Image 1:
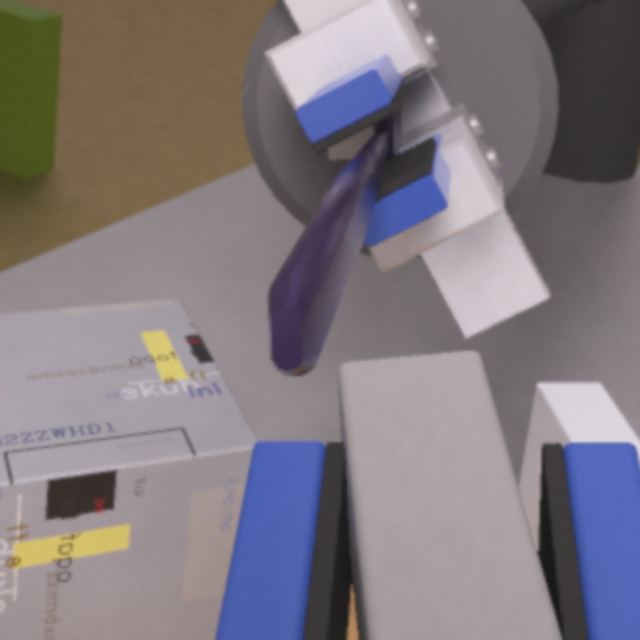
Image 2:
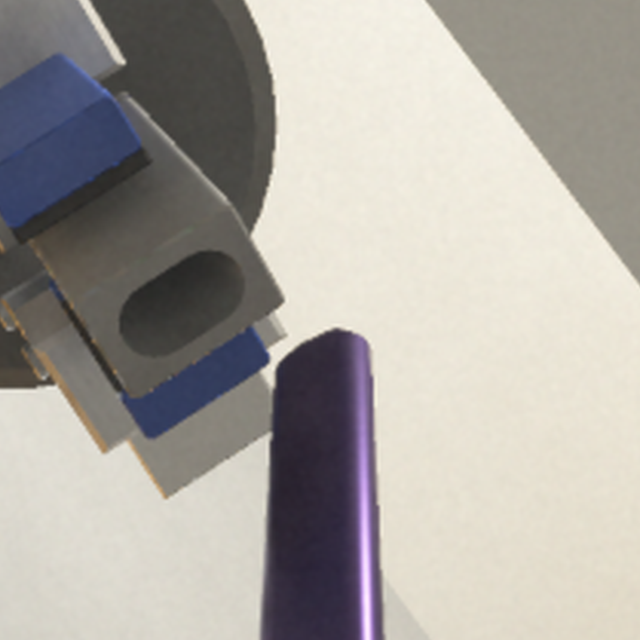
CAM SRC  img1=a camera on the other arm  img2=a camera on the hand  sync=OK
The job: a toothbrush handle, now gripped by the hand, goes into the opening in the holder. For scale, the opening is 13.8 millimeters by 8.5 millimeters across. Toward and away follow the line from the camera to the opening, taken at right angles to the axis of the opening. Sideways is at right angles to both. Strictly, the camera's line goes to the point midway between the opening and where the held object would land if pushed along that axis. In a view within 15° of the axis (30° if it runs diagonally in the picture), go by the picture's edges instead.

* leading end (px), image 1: (286,338)
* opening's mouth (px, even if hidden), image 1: (410,432)
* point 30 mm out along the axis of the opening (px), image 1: (378,258)
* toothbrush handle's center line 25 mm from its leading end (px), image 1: (320,268)
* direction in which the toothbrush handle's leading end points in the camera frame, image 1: [-0.06, 0.09, -0.99]
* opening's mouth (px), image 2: (182,304)
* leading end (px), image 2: (322,347)
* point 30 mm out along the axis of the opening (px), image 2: (287,438)
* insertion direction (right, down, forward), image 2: [-0.35, -0.40, 0.85]
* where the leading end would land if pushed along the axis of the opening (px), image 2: (310,333)
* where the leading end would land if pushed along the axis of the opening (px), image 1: (288,361)
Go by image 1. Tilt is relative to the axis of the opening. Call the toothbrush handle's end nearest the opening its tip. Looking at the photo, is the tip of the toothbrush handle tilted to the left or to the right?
To the left.
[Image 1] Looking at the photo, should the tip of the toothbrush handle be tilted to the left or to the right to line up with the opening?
To the right.
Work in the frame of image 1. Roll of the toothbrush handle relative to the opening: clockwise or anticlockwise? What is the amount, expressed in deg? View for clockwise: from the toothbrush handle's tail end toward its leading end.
0 degrees
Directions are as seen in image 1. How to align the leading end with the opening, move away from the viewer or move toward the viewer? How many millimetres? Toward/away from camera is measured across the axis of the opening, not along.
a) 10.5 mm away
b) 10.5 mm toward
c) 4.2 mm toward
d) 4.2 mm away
a
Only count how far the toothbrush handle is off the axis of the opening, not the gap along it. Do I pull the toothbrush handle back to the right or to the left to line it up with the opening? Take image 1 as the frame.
right
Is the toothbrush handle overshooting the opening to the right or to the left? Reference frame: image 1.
left
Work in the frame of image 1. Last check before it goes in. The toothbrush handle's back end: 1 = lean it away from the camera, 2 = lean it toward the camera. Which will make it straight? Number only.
2
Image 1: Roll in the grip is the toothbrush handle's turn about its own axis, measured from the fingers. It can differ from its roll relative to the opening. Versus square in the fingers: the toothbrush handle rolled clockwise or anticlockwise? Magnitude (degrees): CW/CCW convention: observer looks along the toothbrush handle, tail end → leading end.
27 degrees anticlockwise
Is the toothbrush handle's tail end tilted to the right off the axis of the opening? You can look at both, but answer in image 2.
no
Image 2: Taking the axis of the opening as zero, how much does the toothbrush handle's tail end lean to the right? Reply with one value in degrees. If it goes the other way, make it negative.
-17
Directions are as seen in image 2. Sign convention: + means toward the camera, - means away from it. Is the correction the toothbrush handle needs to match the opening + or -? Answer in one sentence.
The correction is +.
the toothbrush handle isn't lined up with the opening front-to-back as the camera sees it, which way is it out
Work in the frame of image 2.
back, away from the camera
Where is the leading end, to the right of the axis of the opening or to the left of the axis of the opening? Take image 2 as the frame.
right
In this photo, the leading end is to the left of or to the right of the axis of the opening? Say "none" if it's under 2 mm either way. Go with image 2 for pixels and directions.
right
